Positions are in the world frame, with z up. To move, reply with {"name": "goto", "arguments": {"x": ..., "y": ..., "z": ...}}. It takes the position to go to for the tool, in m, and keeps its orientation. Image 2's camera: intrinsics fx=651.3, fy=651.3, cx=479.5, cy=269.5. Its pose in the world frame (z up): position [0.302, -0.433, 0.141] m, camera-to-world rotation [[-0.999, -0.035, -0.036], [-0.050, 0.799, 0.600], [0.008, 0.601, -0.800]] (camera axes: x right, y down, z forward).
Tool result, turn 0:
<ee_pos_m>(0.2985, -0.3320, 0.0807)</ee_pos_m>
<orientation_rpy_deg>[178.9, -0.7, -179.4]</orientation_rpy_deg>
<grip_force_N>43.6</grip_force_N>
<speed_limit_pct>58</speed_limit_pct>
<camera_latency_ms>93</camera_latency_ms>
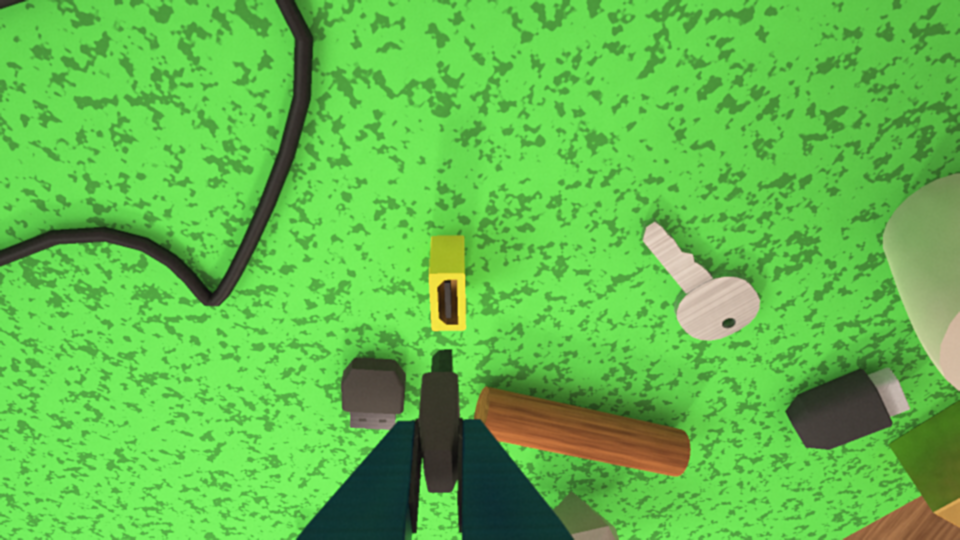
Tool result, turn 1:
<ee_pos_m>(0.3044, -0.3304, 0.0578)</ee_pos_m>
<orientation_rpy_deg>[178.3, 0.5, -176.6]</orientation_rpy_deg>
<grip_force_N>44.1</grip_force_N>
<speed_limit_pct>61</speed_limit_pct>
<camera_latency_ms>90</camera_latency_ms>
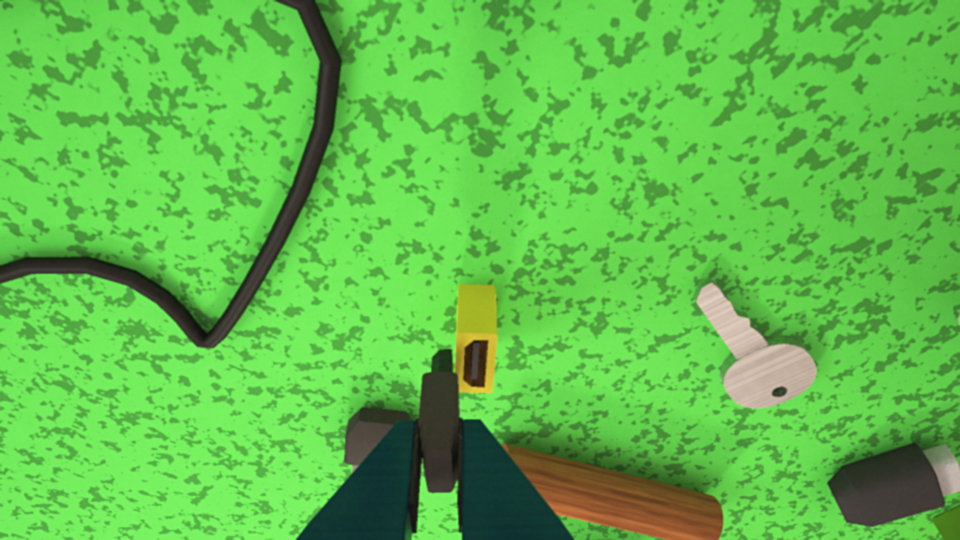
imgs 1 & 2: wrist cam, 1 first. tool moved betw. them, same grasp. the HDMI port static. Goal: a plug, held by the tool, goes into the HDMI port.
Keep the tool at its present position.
{"name": "goto", "arguments": {"x": 0.3044, "y": -0.3304, "z": 0.0578}}
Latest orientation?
[178.3, 0.5, -176.6]
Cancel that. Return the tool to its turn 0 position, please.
{"name": "goto", "arguments": {"x": 0.2985, "y": -0.3320, "z": 0.0807}}
